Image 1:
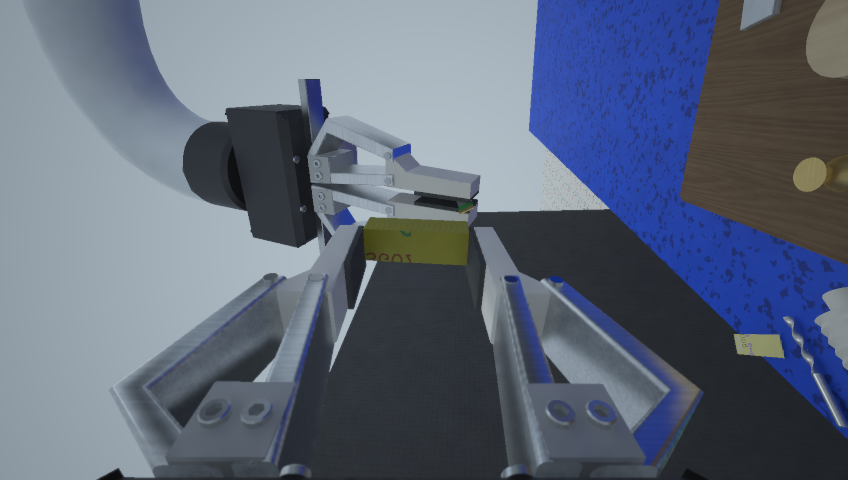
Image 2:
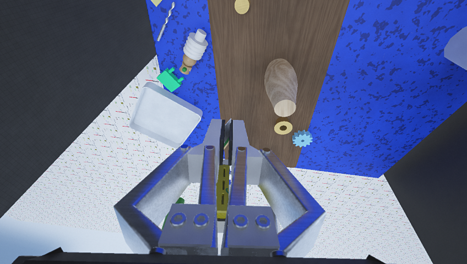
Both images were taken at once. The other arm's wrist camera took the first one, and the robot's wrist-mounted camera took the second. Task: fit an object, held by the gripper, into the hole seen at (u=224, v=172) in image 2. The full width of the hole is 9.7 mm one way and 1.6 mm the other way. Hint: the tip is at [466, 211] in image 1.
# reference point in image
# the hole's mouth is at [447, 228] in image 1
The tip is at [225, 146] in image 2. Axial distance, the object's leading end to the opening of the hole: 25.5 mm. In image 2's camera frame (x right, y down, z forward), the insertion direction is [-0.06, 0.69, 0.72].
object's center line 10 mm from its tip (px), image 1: [465, 204]
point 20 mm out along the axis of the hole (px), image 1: [447, 214]
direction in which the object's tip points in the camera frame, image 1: [-0.01, 0.47, -0.88]
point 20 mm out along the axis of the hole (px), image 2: [224, 160]
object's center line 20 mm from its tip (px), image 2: [227, 132]
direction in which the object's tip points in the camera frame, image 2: [-0.10, 0.65, 0.76]
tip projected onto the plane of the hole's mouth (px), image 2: [224, 163]
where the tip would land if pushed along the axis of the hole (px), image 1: [468, 229]
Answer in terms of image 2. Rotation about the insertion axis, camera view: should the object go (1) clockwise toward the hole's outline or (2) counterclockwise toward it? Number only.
2
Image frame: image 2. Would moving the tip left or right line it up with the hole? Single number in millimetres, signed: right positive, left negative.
-0.3
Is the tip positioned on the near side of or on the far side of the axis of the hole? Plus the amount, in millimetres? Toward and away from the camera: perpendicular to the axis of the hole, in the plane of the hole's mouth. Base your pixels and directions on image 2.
far side, 10.7 mm
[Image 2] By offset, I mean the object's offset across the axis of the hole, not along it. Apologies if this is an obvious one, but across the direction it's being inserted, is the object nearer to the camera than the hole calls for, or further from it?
further
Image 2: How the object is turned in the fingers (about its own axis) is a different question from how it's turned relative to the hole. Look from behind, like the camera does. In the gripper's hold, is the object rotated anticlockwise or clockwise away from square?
It's rotated clockwise by 28.3 degrees.
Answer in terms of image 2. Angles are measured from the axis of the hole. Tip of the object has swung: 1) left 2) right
1
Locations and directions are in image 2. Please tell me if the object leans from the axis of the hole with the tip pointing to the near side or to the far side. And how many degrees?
far side, 3.3 degrees
